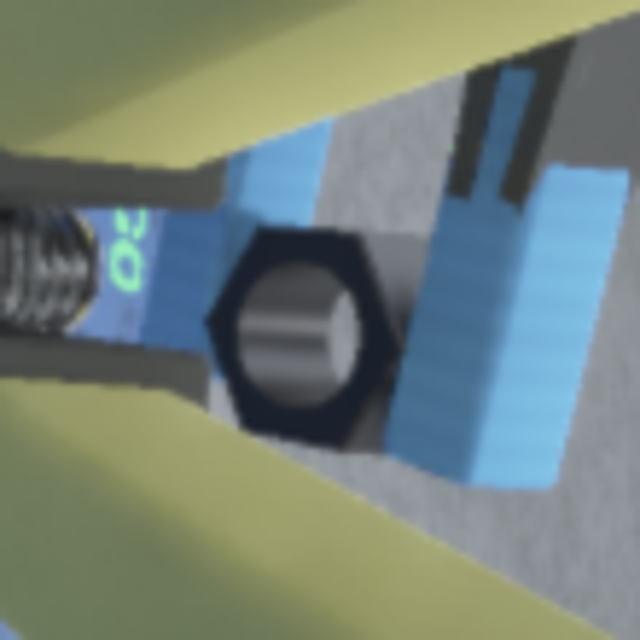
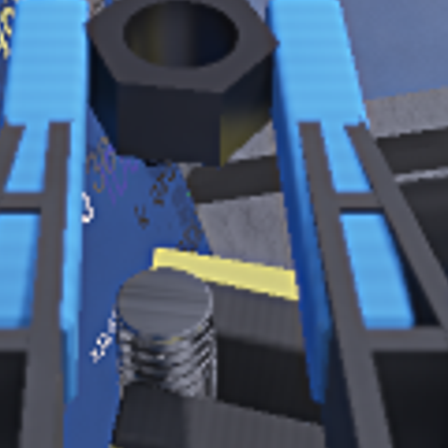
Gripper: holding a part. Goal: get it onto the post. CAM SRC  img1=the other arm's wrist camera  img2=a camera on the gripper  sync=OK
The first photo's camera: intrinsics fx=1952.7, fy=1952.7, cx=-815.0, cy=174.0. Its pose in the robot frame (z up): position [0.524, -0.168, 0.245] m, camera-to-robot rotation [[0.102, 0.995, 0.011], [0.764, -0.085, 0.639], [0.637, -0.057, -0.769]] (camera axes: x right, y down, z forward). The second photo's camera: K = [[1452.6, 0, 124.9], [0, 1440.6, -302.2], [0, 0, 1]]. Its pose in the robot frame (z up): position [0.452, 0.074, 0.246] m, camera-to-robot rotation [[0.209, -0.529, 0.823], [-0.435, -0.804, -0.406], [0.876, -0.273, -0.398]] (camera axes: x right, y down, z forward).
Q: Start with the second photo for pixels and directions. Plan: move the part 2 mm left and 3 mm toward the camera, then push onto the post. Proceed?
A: Not yet. Tilt the part's back end 2.8° left, pivoting on its leading end. Then make that move, and push it straight on.
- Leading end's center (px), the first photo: (296, 334)
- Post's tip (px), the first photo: (54, 269)
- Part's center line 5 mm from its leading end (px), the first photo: (350, 337)
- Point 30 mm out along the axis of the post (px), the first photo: (372, 296)
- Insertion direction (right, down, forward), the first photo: [-0.95, -0.08, -0.32]
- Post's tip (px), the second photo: (163, 300)
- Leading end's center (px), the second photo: (179, 107)
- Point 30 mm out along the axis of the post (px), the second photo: (150, 44)
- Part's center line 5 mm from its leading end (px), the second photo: (180, 64)
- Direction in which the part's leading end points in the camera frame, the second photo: [0.00, 0.92, 0.39]
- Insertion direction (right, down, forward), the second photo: [0.05, 0.93, 0.36]
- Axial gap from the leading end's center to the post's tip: 21 mm
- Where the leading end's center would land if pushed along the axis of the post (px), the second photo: (186, 277)
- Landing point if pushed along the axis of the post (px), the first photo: (70, 317)
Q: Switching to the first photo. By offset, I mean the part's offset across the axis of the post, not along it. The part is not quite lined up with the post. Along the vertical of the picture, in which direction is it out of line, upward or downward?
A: Downward
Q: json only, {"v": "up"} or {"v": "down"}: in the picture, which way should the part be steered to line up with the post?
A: {"v": "up"}
